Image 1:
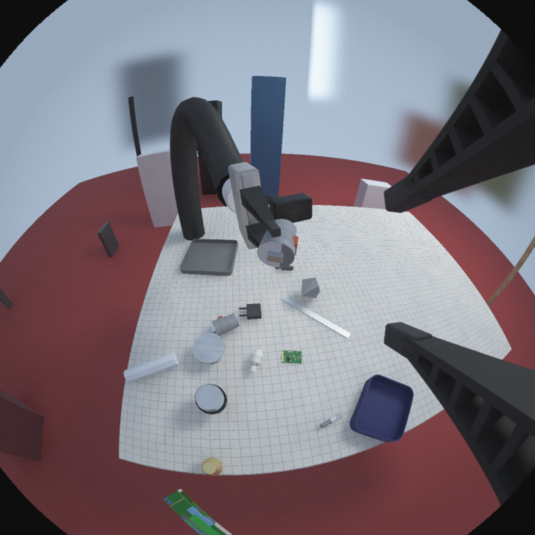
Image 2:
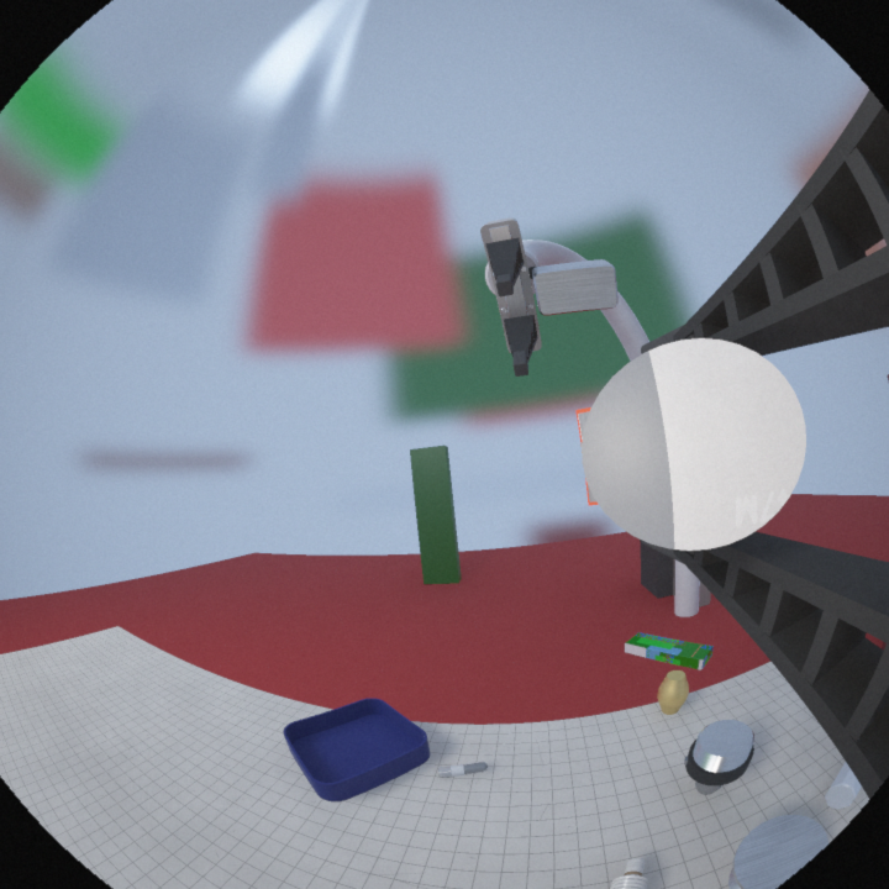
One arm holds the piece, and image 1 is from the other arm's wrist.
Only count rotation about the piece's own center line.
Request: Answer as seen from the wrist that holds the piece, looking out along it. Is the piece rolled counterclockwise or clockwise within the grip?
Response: counterclockwise
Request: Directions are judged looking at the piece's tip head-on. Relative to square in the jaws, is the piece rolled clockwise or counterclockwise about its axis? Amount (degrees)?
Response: 8° clockwise
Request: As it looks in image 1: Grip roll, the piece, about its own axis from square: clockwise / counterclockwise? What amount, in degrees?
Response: 8° clockwise
